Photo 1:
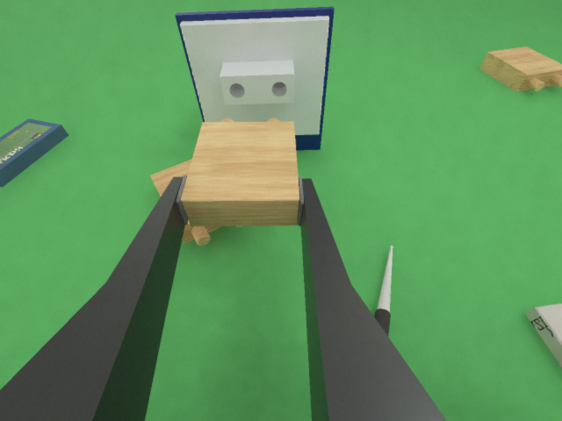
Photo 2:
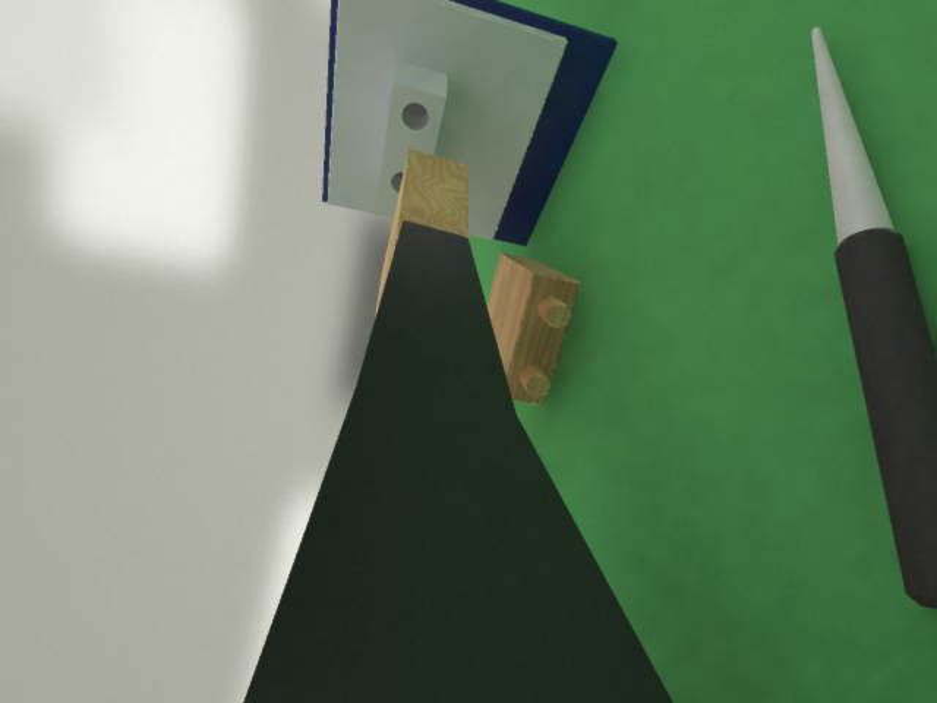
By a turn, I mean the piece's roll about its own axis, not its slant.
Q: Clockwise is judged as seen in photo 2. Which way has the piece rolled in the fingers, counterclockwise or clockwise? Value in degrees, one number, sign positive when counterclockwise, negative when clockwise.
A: 2
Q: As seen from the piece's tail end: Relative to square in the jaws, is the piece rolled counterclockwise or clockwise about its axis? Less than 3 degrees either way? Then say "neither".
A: neither
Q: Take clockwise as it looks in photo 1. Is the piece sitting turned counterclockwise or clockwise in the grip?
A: counterclockwise
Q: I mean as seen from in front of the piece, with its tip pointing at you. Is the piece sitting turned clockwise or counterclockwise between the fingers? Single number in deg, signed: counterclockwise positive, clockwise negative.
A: -2
